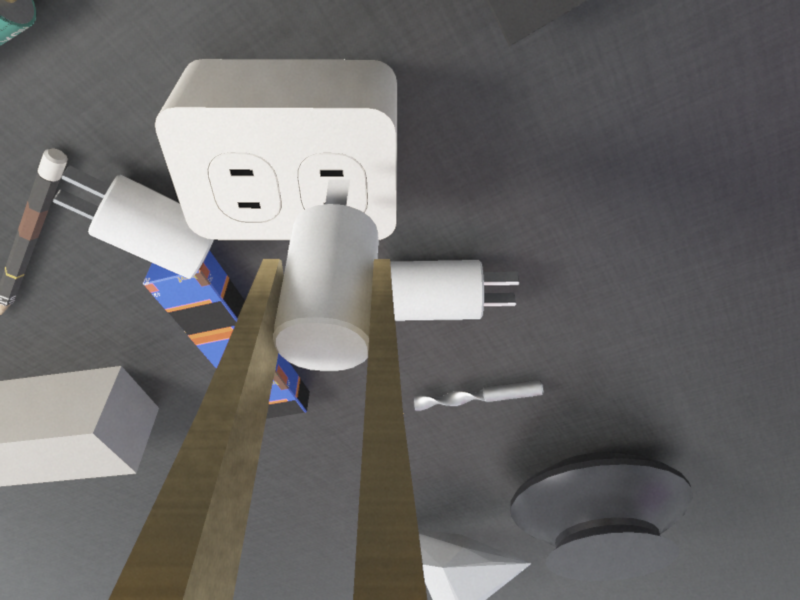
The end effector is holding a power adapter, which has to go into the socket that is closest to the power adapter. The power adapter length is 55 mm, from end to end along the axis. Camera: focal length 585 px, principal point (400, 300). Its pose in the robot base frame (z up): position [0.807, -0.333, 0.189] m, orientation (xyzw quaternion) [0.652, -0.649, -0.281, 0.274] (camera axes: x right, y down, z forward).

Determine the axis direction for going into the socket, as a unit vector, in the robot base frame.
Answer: [0.00, 0.00, -1.00]
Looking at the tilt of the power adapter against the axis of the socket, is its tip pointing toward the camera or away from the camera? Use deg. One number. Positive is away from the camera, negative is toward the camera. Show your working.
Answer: If it were straight, the power adapter would be seen about 37° from end-on
It's seen about 44° from end-on
Its rear end leans 44 - 37 = 7° away from the camera, so its tip points toward the camera
Final answer: -7
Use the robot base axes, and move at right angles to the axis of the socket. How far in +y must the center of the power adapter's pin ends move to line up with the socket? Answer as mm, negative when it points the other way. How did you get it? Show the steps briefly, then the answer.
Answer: Move right ≈ -2.7 mm, along [-0.19, -0.98, 0.00]
Move away from the camera ≈ 4.7 mm, along [-0.98, 0.19, 0.00]
y: -2.7 × -0.98 + 4.7 × 0.19 = 3.5 mm
Final answer: 3.5
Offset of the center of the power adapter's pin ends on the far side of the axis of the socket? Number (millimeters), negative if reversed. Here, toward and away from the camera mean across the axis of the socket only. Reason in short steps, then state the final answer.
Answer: Tip at (341, 196), socket at (333, 190)
Gap along the axis ≈ 9.0 mm
Pushed straight in, it lands at (343, 179)
Its miss has a component of 12.2 px toward the camera
Scale that way ≈ 2.57 px/mm
Offset = 12.2 / 2.57 = 4.7 mm
Final answer: -4.7
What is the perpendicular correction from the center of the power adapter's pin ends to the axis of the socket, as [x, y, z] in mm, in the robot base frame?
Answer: [-4.1, 3.6, 0.0]
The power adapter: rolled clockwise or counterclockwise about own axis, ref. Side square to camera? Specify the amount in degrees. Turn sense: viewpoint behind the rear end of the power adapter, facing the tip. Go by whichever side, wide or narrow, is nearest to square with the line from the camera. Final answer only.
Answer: 10 deg counterclockwise
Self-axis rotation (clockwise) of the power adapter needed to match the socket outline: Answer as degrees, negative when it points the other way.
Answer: 0
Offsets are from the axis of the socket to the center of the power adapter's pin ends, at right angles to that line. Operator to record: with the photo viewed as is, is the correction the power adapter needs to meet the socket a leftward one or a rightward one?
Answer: Leftward
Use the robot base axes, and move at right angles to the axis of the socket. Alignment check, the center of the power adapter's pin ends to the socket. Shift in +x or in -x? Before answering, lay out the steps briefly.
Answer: Move right ≈ -2.7 mm, along [-0.19, -0.98, 0.00]
Move away from the camera ≈ 4.7 mm, along [-0.98, 0.19, 0.00]
x: -2.7 × -0.19 + 4.7 × -0.98 = -4.1 mm
Final answer: -x
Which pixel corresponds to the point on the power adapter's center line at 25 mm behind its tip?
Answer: (333, 257)
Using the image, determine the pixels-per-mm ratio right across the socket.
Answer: 3.1
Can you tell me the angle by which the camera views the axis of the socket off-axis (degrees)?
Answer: 36
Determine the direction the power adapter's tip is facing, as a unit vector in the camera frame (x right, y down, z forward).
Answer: [0.03, -0.80, 0.60]
